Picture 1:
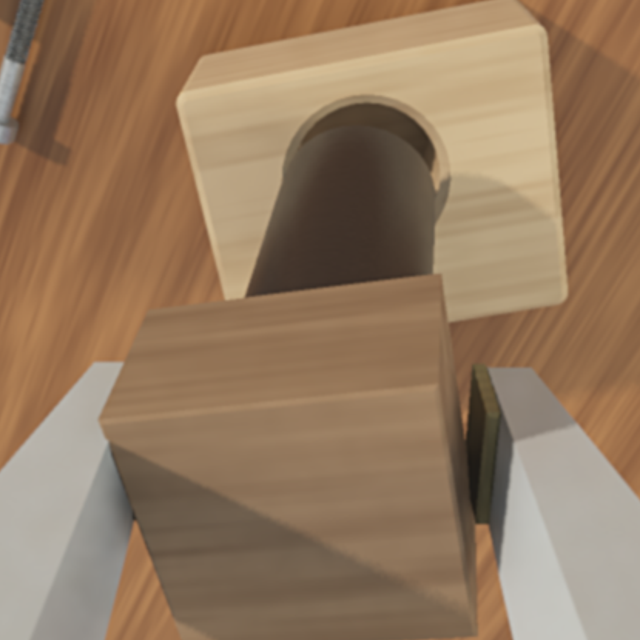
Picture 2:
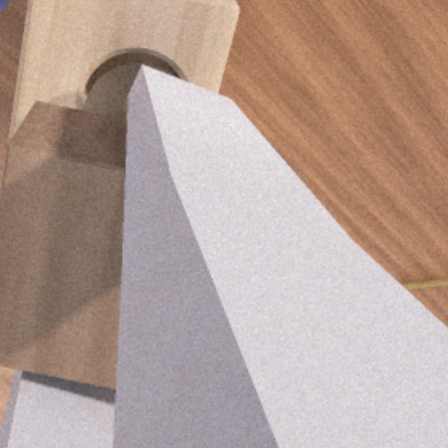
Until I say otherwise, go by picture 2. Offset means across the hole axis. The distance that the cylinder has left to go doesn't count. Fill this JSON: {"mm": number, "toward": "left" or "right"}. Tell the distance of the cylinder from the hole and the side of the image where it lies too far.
{"mm": 1.0, "toward": "right"}
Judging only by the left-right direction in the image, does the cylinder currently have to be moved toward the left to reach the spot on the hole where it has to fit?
Yes
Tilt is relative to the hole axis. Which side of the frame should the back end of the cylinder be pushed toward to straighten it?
Right
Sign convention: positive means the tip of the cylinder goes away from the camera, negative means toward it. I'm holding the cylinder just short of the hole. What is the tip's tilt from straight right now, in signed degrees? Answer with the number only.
7
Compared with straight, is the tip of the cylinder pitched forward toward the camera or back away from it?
The tip is pitched back away from the camera.
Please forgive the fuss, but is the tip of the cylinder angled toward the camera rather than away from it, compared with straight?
No
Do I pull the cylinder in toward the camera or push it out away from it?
Push it out away from the camera, 1.4 mm.
